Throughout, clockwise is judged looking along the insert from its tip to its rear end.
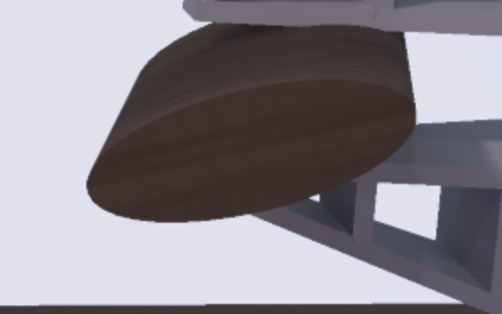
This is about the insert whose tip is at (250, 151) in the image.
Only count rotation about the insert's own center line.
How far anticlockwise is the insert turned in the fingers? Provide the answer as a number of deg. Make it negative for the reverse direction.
+18.4

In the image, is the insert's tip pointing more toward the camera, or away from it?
Toward

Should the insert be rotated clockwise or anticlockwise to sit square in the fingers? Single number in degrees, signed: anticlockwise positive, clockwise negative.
-18.4
